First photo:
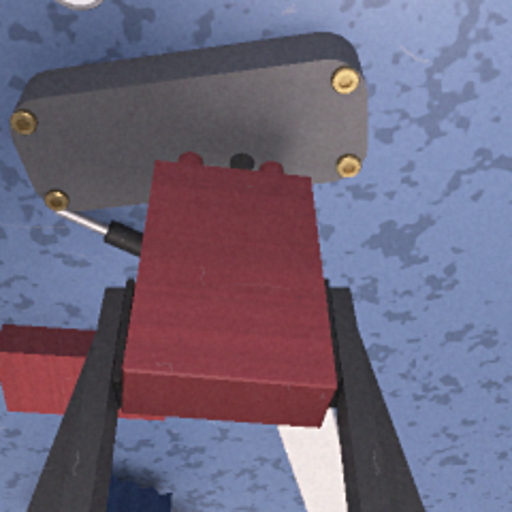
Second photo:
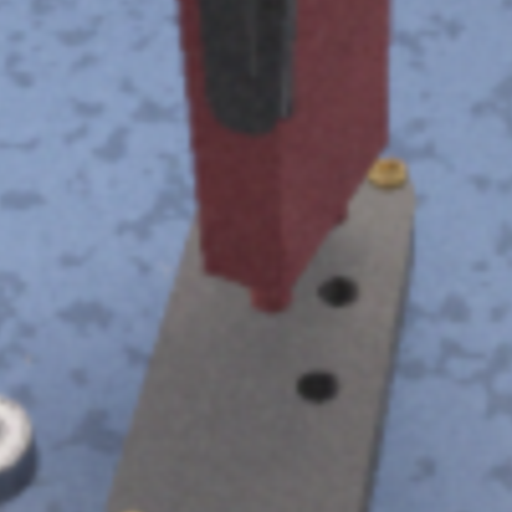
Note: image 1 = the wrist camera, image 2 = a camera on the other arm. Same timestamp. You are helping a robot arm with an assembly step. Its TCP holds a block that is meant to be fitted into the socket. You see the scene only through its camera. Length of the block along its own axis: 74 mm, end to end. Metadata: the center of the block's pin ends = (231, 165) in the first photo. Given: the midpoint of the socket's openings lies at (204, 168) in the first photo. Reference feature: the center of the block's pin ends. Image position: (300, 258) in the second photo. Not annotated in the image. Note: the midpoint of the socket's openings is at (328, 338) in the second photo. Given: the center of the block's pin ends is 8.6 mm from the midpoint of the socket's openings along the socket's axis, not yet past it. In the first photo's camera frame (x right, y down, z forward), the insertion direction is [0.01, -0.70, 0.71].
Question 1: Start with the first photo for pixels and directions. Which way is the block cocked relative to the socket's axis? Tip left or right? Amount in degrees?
0°
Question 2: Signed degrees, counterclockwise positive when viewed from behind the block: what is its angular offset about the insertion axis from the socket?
-16
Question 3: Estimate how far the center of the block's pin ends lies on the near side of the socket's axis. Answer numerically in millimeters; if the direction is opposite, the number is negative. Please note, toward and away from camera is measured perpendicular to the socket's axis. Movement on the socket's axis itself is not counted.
7.2
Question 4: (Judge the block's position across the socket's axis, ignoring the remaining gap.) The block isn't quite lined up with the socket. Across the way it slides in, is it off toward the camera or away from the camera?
toward
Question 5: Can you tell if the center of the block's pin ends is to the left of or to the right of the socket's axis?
right
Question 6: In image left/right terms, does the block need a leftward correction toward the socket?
Yes
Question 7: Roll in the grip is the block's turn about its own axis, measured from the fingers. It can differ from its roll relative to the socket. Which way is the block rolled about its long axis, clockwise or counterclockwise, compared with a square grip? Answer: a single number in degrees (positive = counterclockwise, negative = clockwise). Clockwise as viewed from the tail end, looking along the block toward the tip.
-7
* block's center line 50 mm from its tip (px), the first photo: (228, 306)
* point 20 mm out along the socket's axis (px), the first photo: (201, 214)
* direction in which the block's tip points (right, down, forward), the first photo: [0.01, -0.70, 0.71]
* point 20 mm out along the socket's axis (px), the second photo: (326, 243)
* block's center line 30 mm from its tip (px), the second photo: (295, 103)
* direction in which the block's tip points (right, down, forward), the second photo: [0.01, 0.62, 0.79]
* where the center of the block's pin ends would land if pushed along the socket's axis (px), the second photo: (302, 297)
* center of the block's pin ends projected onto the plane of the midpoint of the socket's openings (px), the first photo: (231, 147)
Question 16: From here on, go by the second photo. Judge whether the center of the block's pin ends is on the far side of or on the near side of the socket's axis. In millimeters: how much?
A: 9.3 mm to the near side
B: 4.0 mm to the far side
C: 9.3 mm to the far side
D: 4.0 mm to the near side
C
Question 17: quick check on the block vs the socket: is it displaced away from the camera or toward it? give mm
away from the camera, 9.3 mm
